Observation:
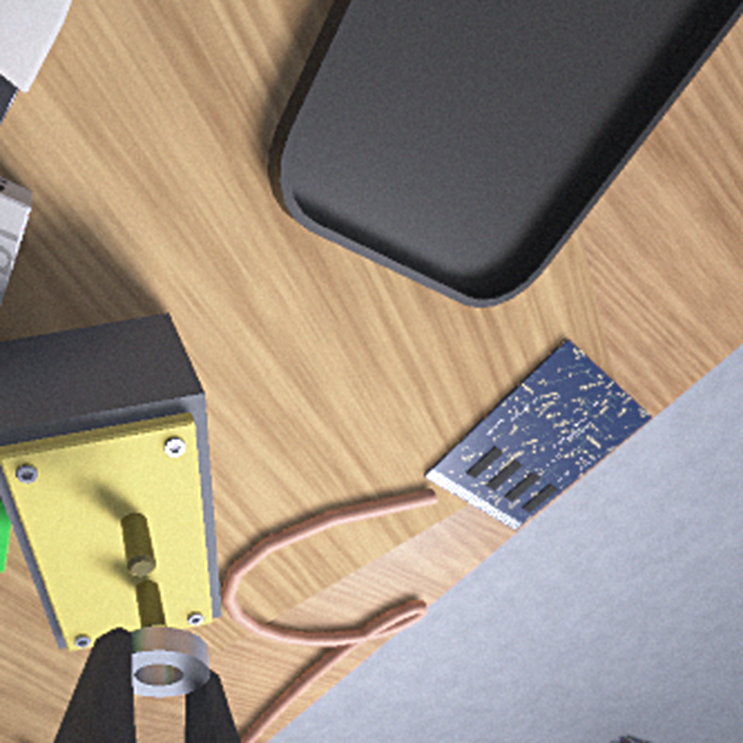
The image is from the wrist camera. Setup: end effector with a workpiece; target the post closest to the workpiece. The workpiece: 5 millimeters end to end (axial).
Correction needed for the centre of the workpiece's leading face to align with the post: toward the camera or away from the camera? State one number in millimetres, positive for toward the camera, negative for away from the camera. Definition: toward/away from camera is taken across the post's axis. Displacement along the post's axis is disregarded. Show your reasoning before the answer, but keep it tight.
Leading end at [159, 650], post at [142, 568]
Gap along the axis ≈ 23.9 mm
Pushed straight on, it lands at [144, 567]
Its miss has a component of 1.2 px toward the camera
Scale that way ≈ 2.94 px/mm
Offset = 1.2 / 2.94 = 0.4 mm
Final answer: -0.4
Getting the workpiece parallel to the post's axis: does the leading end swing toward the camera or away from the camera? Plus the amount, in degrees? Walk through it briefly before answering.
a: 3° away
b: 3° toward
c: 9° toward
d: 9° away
If it were straight, the workpiece would be seen about 54° from end-on
It's seen about 63° from end-on
Its tail end leans 63 - 54 = 9° away from the camera, so its leading end points toward the camera
Final answer: d
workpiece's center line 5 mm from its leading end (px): [159, 673]
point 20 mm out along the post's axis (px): [154, 637]
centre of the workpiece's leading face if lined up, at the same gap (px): [157, 652]
